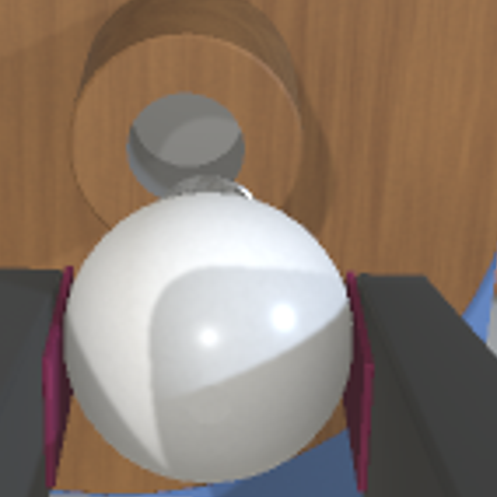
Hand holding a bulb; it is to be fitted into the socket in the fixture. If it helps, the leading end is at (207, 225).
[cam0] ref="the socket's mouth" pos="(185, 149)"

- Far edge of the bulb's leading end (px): (205, 276)
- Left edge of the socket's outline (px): (126, 146)
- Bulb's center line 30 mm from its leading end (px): (208, 351)
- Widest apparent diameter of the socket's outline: 118 px
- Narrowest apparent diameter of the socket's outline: 110 px
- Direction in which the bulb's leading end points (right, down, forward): [-0.02, -0.41, 0.91]
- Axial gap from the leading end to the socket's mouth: 16.1 mm
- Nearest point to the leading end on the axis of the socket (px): (182, 204)
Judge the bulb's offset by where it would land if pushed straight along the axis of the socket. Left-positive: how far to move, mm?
2.7 mm
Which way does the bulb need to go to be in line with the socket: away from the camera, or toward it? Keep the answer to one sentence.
It needs to go toward the camera.
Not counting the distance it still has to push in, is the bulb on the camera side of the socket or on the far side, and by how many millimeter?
On the far side, 2.3 mm.
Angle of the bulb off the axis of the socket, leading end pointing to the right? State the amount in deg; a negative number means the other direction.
-1
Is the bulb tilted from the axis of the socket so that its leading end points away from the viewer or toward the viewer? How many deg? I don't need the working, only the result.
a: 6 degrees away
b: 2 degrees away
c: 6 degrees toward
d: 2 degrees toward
b
